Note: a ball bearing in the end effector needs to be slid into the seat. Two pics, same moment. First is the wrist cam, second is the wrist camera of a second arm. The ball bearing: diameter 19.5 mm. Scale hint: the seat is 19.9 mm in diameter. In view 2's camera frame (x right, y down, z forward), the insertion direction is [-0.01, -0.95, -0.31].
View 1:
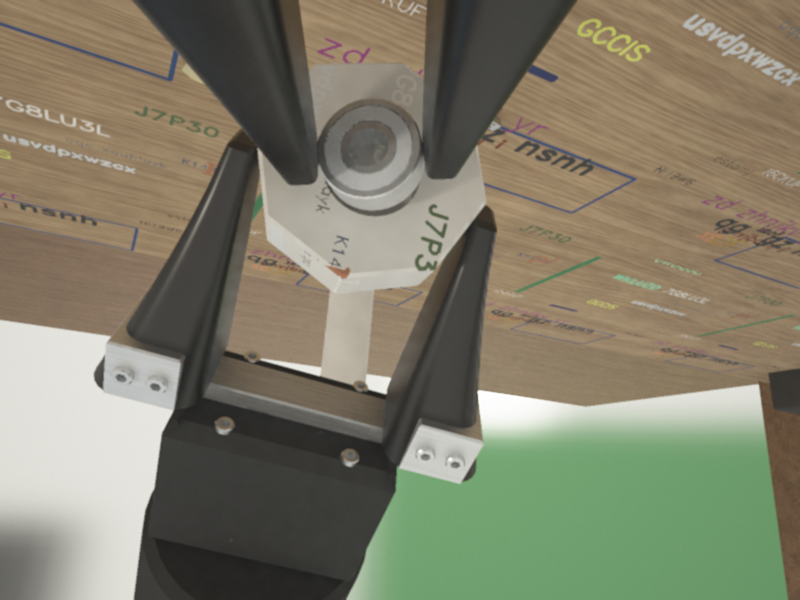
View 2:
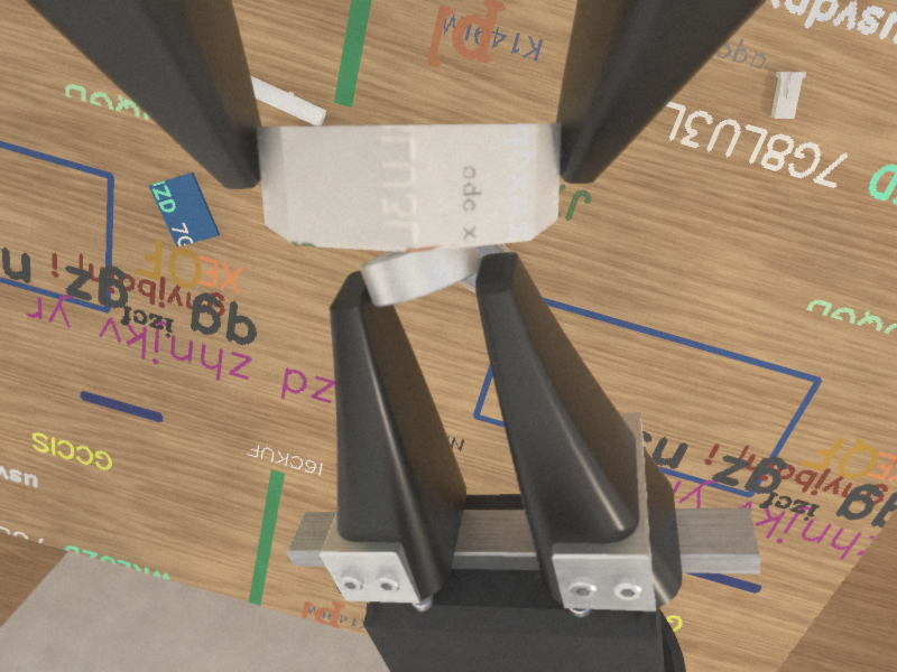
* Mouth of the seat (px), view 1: [372, 168]
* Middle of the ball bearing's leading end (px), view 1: [375, 162]
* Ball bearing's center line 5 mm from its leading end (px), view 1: [370, 151]
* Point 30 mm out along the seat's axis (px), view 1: [401, 90]
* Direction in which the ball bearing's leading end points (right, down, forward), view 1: [0.14, 0.16, 0.98]
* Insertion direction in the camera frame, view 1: [-0.19, 0.18, 0.97]
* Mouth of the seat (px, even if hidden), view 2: [414, 226]
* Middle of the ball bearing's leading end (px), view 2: [414, 246]
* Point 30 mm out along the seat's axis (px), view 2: [418, 394]
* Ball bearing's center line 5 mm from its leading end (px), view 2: [424, 274]
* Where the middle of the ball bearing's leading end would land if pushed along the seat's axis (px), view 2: [414, 226]
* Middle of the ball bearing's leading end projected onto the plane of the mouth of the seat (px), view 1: [372, 168]

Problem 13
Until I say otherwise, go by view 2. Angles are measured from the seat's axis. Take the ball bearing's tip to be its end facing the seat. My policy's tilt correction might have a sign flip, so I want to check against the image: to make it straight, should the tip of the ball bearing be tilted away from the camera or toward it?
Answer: The tip should be tilted toward the camera.

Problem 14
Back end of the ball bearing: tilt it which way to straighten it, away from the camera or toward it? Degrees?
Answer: Away from the camera, 5.9°

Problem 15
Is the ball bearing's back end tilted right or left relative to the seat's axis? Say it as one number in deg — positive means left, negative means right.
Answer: -18.2

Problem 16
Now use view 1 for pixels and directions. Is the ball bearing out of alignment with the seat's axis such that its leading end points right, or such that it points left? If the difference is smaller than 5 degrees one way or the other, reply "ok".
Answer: Right

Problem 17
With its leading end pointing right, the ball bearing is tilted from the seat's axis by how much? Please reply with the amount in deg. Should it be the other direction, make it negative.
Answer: 17.8
